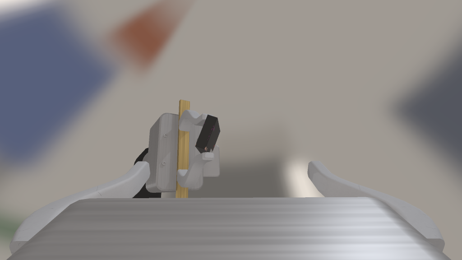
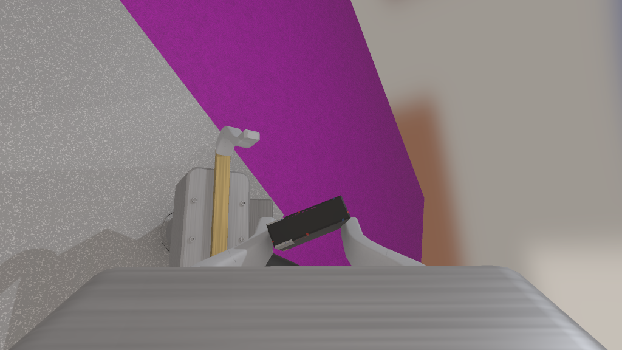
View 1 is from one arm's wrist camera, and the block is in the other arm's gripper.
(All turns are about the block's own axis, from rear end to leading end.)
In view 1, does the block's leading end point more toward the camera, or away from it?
Toward

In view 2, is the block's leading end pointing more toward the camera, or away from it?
Away

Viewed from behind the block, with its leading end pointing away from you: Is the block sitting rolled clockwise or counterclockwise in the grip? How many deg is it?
21° counterclockwise

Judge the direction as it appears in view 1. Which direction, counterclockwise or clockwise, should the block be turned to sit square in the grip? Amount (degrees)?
21° counterclockwise

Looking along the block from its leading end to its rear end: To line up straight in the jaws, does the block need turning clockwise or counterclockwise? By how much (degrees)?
21° counterclockwise
